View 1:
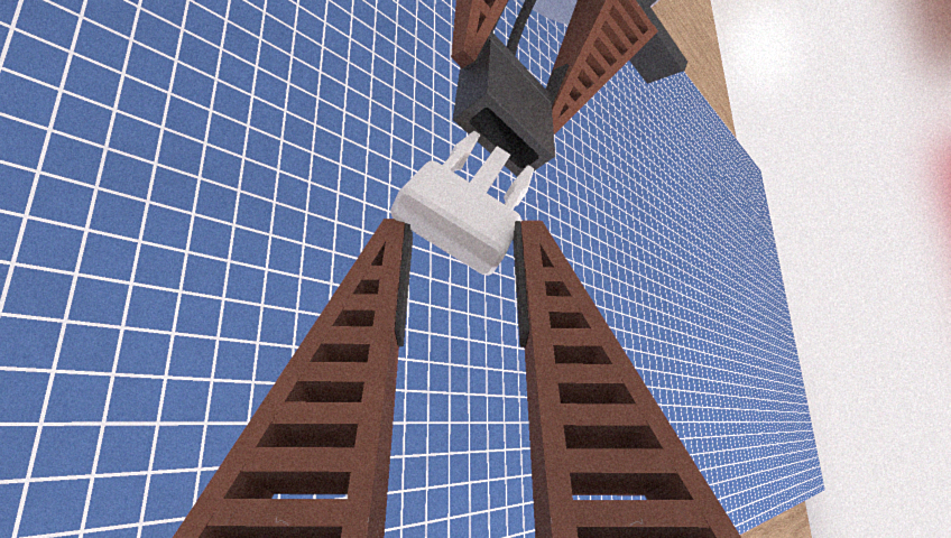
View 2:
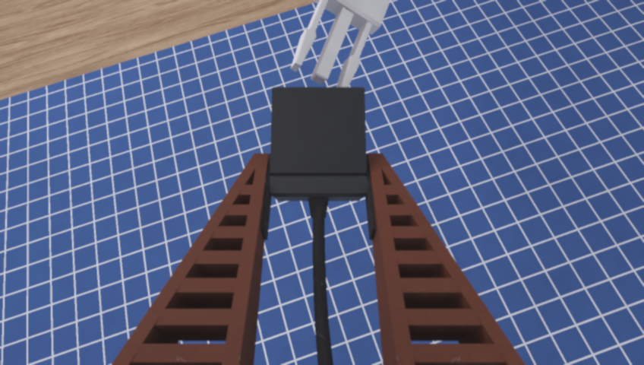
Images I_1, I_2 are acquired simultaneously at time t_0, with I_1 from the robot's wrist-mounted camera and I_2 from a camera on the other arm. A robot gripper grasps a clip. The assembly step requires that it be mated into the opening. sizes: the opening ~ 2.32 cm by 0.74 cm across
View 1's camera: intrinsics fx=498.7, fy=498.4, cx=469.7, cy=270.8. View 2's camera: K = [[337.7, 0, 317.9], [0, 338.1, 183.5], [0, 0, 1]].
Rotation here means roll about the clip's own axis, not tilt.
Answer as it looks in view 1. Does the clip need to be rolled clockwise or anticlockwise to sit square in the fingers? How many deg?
26° anticlockwise
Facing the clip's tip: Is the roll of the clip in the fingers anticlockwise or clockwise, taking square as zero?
Anticlockwise
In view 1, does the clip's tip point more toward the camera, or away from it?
Away
